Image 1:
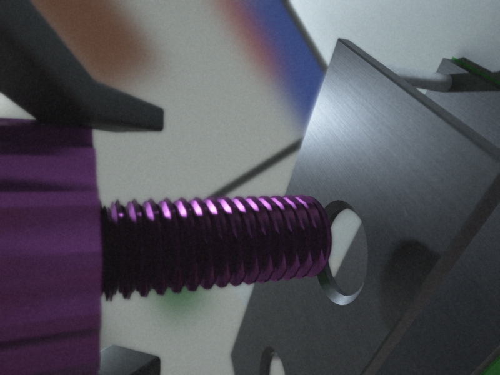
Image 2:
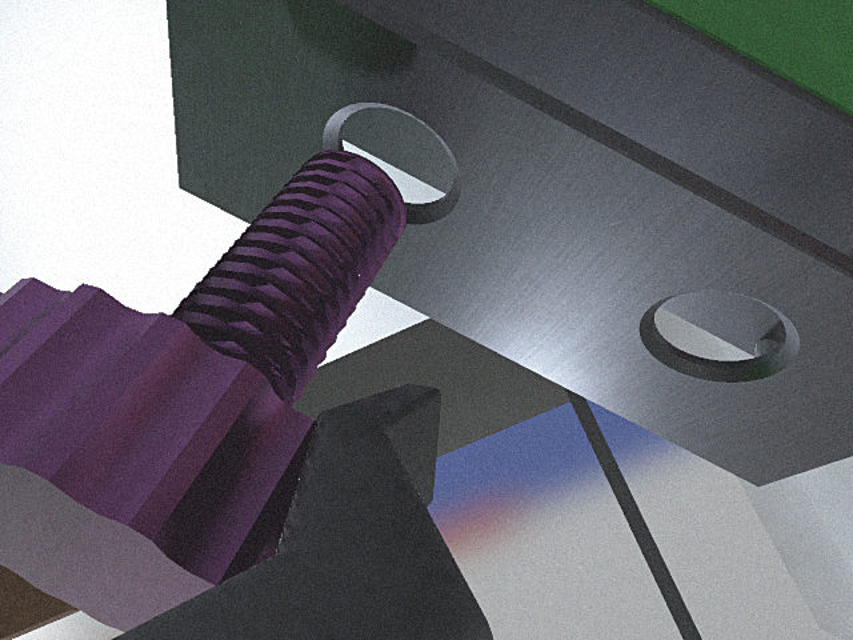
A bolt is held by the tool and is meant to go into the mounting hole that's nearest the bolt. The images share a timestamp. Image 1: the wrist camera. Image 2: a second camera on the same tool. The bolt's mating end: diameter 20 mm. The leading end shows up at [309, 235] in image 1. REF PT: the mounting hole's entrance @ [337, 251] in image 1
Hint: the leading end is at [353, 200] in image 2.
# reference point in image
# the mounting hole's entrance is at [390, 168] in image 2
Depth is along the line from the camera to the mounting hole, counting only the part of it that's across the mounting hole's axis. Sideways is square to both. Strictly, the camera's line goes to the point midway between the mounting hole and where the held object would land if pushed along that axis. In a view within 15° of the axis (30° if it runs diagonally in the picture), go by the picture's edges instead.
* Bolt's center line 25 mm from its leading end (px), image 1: [211, 242]
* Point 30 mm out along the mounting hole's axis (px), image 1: [218, 251]
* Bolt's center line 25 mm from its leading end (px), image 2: [278, 300]
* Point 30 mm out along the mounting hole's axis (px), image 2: [308, 302]
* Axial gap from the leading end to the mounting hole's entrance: 7.6 mm
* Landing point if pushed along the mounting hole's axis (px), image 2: [372, 171]
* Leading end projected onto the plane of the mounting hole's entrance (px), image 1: [336, 235]

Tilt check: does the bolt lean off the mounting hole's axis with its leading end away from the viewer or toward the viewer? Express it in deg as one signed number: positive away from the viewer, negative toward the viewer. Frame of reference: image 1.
7

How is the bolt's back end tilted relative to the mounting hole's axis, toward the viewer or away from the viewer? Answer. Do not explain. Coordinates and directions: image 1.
Toward

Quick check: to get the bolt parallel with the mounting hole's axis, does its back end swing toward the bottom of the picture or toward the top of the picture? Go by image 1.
Up

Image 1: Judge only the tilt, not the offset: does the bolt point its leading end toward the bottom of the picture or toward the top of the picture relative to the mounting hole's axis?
Up

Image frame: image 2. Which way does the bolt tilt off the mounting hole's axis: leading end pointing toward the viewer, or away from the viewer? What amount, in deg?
Away, 8 degrees

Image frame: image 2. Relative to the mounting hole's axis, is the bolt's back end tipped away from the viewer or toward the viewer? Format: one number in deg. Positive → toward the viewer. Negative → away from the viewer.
8
